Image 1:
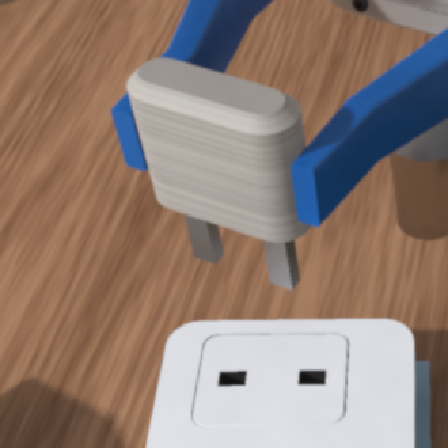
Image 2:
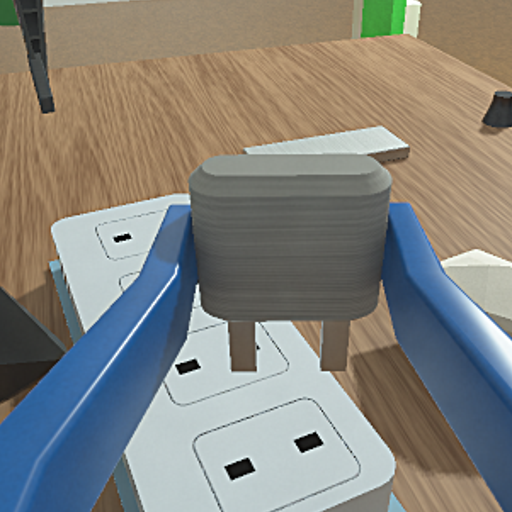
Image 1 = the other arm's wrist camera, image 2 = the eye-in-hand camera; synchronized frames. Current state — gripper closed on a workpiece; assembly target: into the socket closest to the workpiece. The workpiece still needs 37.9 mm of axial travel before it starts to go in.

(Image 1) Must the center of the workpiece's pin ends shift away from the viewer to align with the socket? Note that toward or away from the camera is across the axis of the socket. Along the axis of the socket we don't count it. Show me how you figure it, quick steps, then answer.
Image 1: tip at (247, 269), socket at (272, 377)
Image 2: tip at (288, 367), socket at (274, 455)
Let g be the gap along the axis, d the offset away from image 1's camera, and s the offset to the right in image 1
s ≈ -1.1 mm
In image 1 it looks 27.9 mm out along the axis: 0.65 g + 0.76 d = 27.9
In image 2 it looks 21.0 mm out along the axis: 0.62 g - 0.62 d - 0.48 s = 21.0
Solving: g = 37.6 mm, d = 4.6 mm
Answer: no
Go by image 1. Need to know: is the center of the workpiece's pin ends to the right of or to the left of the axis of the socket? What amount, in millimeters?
1.1 mm left
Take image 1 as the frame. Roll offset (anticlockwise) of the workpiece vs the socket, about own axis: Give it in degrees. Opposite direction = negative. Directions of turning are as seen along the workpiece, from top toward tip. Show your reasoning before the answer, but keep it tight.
Across its tip, its midline runs from (199, 253) to (296, 286)
Matched to the socket, that would run from (190, 270) to (303, 269)
So it's rolled about 25° clockwise
Answer: -25
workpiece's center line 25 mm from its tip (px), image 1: (232, 193)
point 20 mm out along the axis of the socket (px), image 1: (263, 329)
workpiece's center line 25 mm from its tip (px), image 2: (288, 287)
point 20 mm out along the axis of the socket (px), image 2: (274, 407)
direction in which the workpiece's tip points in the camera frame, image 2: [0.02, 0.81, 0.59]
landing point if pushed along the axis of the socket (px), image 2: (287, 463)
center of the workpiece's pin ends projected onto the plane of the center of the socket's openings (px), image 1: (266, 366)
